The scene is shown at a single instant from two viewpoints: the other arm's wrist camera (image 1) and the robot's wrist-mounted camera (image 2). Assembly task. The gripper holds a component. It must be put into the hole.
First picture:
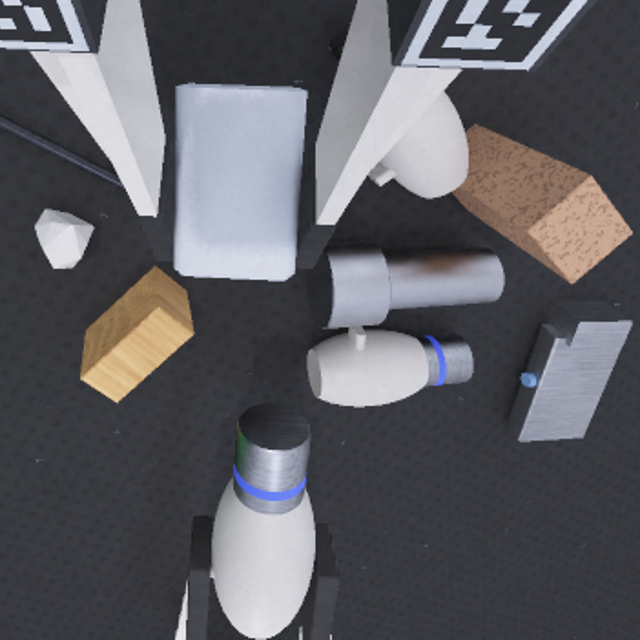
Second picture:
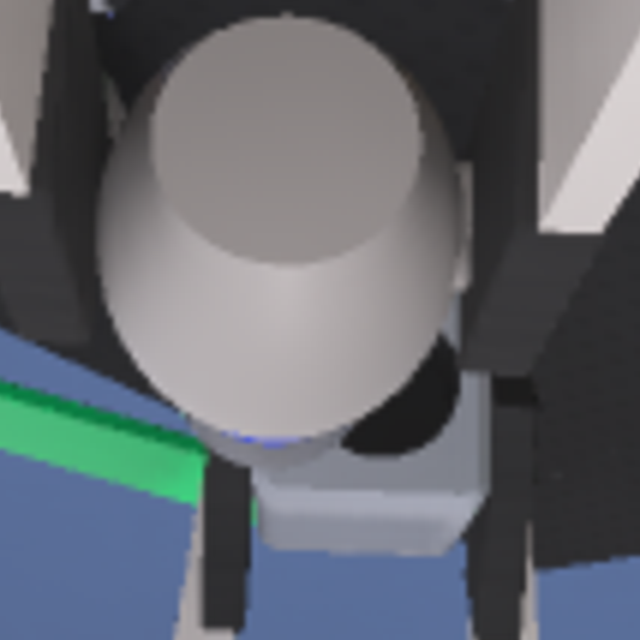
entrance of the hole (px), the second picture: (380, 377)
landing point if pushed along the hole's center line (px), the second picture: (271, 451)

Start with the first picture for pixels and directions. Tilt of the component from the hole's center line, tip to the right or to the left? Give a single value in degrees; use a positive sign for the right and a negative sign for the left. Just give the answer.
1.3
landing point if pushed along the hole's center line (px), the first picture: (283, 274)
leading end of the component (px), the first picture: (274, 425)
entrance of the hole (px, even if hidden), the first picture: (231, 258)

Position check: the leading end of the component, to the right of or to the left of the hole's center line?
right

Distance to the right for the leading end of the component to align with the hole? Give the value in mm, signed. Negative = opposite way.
-16
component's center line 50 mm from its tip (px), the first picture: (262, 552)

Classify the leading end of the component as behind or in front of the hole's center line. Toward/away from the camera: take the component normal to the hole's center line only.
in front
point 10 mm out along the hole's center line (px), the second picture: (383, 362)
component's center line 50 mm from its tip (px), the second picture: (279, 234)

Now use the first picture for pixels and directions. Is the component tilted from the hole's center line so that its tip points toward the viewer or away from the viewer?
toward

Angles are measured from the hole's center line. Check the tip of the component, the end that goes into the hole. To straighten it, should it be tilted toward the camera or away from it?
Away from it
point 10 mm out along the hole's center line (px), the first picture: (230, 288)
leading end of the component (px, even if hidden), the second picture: (270, 375)

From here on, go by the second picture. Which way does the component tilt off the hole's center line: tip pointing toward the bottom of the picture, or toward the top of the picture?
down

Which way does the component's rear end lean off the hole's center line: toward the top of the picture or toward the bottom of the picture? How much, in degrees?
up, 2.3°
